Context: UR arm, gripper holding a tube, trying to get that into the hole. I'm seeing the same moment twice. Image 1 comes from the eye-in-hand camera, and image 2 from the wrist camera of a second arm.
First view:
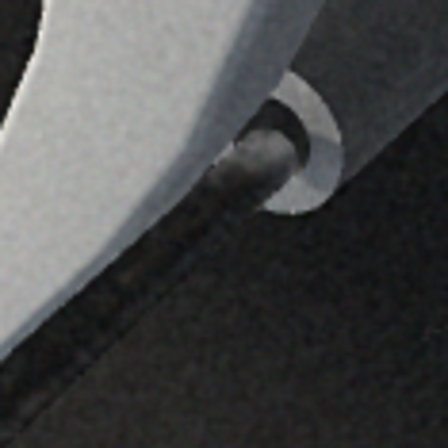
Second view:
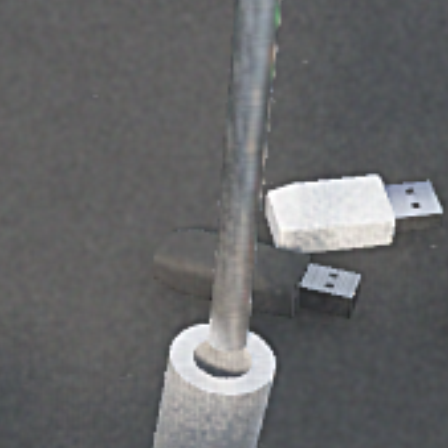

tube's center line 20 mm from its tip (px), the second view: (241, 192)
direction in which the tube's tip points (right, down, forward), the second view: [0.00, 0.74, 0.68]
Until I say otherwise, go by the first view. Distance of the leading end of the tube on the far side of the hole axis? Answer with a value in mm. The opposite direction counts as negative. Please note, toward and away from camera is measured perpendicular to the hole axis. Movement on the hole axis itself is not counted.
-0.6
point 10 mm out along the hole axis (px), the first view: (193, 204)
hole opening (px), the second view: (222, 358)
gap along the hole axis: 1.8 mm
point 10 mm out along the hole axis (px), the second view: (236, 293)
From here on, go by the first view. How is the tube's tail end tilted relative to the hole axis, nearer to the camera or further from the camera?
nearer
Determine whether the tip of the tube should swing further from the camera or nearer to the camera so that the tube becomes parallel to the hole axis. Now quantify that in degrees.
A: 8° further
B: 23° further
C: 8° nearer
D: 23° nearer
C
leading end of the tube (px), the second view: (227, 340)
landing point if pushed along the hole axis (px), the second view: (225, 352)
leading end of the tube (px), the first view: (269, 157)
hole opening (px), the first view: (269, 138)
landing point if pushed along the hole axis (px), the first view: (282, 145)
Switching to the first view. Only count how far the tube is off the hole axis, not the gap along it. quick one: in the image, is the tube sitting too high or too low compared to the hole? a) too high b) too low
b
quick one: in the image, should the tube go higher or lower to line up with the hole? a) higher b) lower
a
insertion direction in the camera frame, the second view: [-0.08, 0.66, 0.75]
